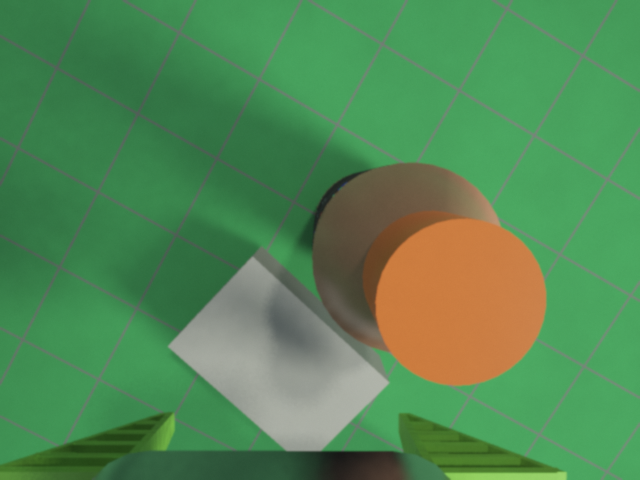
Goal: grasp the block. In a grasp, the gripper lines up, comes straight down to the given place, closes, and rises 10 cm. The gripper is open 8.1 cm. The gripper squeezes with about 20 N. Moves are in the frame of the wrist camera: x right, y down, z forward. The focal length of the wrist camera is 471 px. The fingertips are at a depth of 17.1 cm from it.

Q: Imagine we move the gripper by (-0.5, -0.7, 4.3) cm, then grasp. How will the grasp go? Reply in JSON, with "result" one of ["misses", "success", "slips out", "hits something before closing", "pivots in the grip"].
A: {"result": "hits something before closing"}
